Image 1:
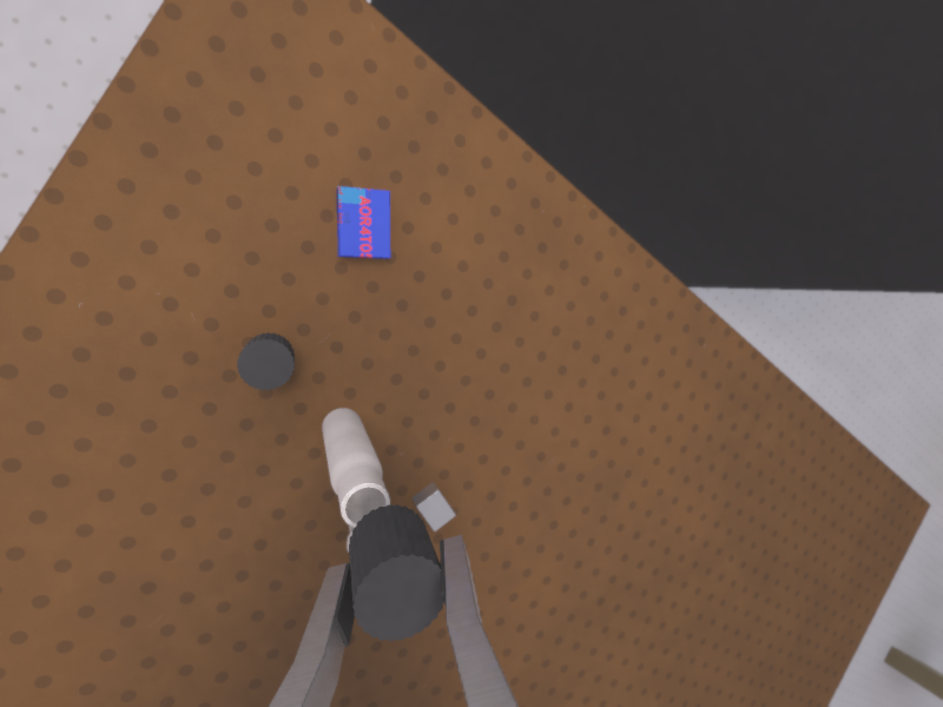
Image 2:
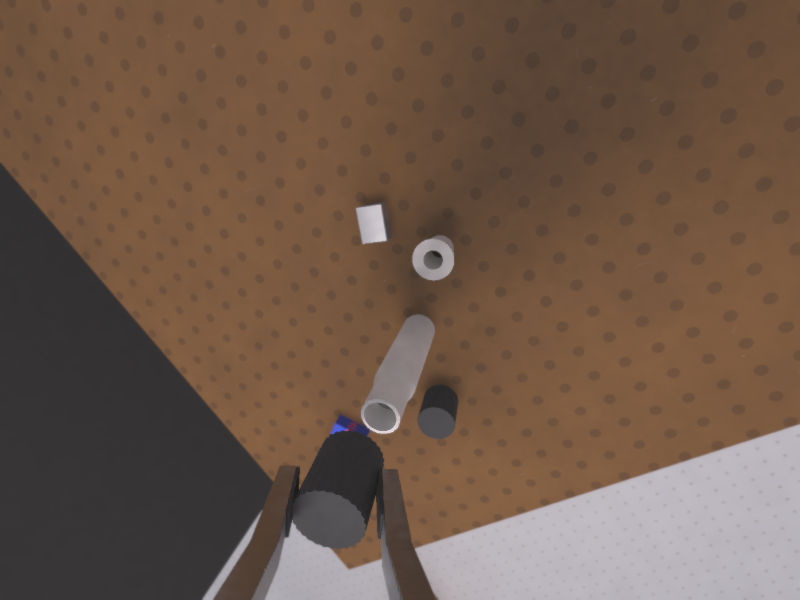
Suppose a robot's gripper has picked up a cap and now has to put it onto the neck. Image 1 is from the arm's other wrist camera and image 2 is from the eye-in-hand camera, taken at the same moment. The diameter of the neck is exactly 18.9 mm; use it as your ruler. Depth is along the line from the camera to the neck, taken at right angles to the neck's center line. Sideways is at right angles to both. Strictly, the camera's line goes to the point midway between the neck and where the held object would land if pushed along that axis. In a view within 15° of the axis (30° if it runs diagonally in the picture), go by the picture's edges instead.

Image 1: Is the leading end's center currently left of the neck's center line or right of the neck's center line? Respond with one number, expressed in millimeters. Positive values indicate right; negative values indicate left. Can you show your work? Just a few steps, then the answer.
Leading end at (388, 540), neck at (366, 506)
Gap along the axis ≈ 27.4 mm
Pushed straight on, it lands at (375, 502)
Its miss has a component of 9.9 px right
Scale that way ≈ 2.7 px/mm
Offset = 9.9 / 2.7 = 3.7 mm
Answer: +3.7
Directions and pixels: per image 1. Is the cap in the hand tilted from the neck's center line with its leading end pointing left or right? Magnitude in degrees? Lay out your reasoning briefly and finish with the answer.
Leading end at (388, 540)
20 mm back along its center line: (397, 578)
If it were straight, that would be at (401, 577)
The difference has a component of 4.2 px left
At about 3.6 px/mm, that's 4.2 / 3.6 = 1.2 mm
Its rear end leans asin(1.2 / 20) = 3° that way, so its leading end points right
Answer: Right, 3 deg
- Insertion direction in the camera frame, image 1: [-0.36, -0.15, 0.92]
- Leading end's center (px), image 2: (352, 456)
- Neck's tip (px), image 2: (380, 417)
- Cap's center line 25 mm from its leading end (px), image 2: (331, 511)
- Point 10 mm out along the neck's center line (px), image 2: (373, 431)
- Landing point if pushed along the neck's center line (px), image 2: (372, 414)
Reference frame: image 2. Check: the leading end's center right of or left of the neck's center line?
Left
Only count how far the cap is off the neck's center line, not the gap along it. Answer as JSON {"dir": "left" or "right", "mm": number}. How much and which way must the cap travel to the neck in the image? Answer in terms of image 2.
{"dir": "right", "mm": 3.6}
